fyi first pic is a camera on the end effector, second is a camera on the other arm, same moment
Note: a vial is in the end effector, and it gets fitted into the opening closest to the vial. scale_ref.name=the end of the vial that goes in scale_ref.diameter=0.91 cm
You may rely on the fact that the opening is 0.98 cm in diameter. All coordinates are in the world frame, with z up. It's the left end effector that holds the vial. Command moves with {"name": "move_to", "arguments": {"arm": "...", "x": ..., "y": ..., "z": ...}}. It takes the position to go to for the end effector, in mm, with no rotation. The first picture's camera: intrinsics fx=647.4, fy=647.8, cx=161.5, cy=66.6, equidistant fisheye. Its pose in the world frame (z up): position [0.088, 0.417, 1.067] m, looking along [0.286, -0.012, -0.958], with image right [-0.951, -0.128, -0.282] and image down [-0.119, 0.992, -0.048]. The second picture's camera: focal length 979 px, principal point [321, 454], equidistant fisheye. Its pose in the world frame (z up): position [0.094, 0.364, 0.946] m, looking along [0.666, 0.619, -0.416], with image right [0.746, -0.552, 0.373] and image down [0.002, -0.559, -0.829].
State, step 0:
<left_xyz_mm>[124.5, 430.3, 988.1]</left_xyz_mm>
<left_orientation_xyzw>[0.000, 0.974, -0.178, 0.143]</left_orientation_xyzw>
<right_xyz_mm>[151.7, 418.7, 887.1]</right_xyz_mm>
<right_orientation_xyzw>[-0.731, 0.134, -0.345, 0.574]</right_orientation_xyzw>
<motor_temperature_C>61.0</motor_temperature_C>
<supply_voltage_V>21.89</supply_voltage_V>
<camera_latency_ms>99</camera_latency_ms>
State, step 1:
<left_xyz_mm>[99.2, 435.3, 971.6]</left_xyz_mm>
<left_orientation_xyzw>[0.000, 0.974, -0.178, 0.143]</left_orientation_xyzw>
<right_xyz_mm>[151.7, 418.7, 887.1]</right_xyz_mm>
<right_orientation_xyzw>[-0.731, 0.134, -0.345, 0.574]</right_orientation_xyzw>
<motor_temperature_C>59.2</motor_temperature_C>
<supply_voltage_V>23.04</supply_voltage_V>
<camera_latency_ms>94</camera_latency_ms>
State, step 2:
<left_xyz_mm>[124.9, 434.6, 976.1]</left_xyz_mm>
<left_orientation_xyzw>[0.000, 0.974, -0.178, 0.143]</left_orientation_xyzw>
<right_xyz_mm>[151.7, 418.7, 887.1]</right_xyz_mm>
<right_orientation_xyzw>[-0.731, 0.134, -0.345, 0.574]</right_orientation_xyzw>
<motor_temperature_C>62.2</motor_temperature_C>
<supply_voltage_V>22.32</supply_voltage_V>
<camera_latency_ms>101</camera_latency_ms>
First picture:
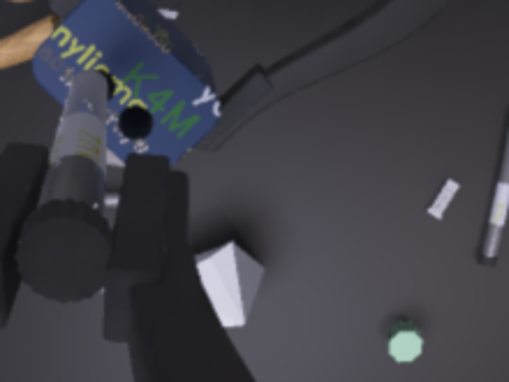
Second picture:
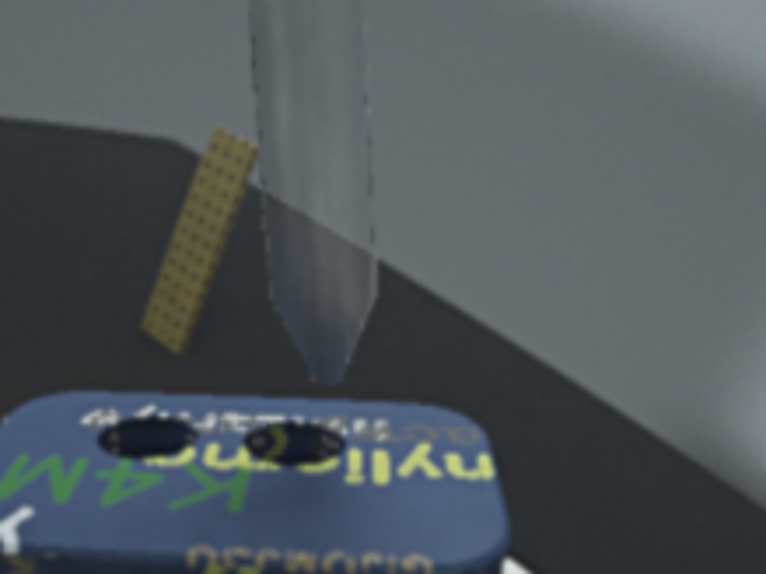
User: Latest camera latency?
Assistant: 101 ms

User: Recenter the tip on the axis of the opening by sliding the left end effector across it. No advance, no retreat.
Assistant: {"name": "move_to", "arguments": {"arm": "left", "x": 123.7, "y": 437.7, "z": 975.1}}
